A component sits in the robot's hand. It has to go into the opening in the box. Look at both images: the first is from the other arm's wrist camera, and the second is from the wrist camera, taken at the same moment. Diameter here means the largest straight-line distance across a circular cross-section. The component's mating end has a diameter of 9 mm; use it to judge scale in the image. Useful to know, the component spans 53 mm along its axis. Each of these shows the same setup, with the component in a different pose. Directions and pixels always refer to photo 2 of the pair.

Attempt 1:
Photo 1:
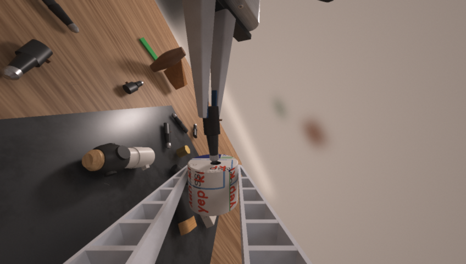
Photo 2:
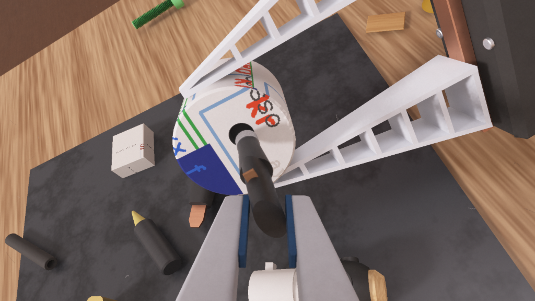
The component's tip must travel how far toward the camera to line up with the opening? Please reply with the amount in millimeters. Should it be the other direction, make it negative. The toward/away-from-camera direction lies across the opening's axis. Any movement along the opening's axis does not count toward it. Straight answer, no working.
0

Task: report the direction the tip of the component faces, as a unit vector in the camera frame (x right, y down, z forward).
[-0.18, -0.47, 0.87]

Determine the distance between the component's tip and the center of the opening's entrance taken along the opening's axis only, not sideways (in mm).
2 mm

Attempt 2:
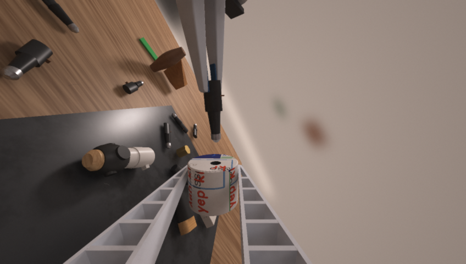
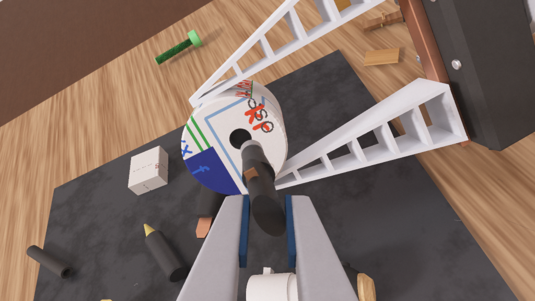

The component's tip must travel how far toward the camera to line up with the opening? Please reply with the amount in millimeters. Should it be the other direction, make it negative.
-5

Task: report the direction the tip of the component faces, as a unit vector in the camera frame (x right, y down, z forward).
[-0.14, -0.37, 0.92]

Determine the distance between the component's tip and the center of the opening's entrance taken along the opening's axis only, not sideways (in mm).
23 mm

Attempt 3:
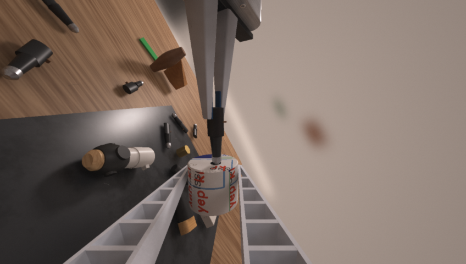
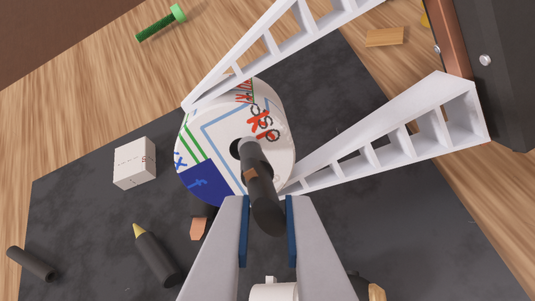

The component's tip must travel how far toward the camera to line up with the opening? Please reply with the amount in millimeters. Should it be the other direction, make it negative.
-3

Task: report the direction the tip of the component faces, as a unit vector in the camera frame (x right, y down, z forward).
[-0.16, -0.41, 0.90]

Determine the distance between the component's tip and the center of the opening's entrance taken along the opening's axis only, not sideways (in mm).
1 mm

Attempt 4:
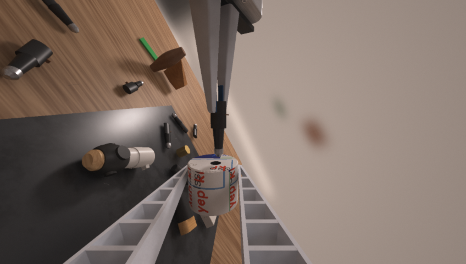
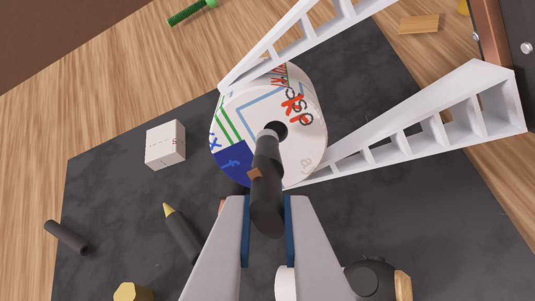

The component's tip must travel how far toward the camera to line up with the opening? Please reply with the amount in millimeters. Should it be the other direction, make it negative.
-2

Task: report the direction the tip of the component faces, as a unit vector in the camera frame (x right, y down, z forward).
[0.00, -0.48, 0.88]

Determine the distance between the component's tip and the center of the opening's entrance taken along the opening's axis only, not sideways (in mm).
6 mm

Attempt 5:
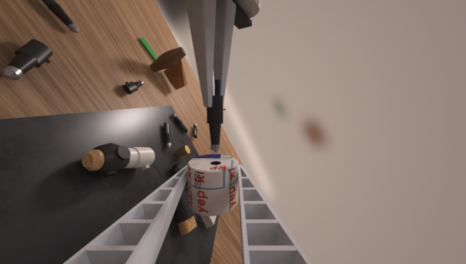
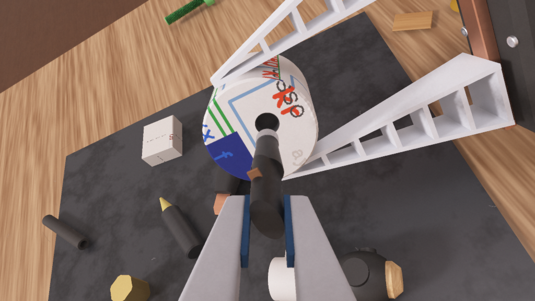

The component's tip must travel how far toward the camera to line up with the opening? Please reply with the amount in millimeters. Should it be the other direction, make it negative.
0

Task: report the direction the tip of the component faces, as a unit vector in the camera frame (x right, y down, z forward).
[0.00, -0.48, 0.88]

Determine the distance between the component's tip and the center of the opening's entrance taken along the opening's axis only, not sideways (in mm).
11 mm

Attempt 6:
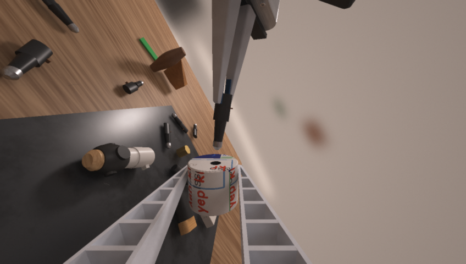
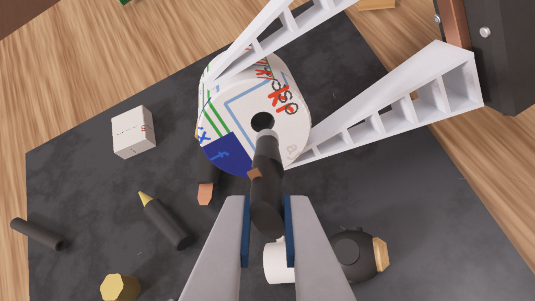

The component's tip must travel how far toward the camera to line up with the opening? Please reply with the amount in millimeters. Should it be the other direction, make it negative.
-2

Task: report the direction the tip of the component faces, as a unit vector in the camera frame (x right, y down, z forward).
[0.00, -0.48, 0.88]

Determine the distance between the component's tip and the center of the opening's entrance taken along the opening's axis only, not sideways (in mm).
14 mm
